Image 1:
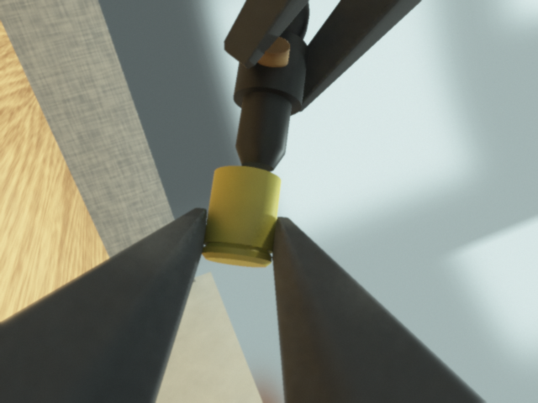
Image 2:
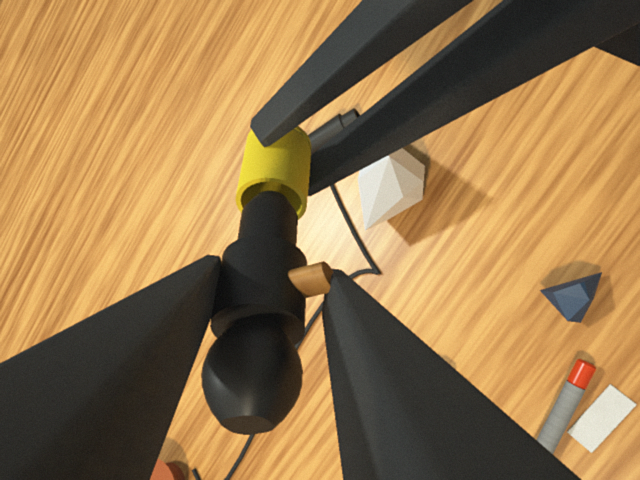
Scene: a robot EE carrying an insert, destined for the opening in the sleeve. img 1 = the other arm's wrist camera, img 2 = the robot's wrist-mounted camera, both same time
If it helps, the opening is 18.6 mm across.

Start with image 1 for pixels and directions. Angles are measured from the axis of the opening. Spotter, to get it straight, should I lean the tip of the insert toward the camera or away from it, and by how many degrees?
Toward the camera, 2°

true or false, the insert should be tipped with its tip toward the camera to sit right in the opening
true

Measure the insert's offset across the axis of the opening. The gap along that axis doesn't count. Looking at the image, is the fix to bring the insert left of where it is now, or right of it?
The fix is to bring it left.

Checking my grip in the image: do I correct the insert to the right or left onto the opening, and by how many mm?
Left, 3 mm

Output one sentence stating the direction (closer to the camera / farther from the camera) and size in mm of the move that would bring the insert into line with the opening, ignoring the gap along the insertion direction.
Move it 2 mm farther from the camera.

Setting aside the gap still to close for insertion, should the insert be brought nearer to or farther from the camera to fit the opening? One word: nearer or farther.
farther
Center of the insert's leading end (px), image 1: (257, 167)
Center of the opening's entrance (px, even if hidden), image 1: (247, 177)
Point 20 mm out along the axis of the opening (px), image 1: (255, 119)
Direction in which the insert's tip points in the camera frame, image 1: [-0.13, 0.97, -0.21]
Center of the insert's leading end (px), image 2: (271, 203)
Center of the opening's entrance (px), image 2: (271, 203)
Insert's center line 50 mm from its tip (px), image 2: (254, 358)
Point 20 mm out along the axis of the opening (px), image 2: (264, 256)
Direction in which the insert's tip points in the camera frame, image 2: [0.02, -0.76, 0.65]
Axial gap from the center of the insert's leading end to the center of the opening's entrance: 3 mm
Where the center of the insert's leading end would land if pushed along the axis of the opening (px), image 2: (272, 195)
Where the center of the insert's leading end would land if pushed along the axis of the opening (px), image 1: (256, 176)
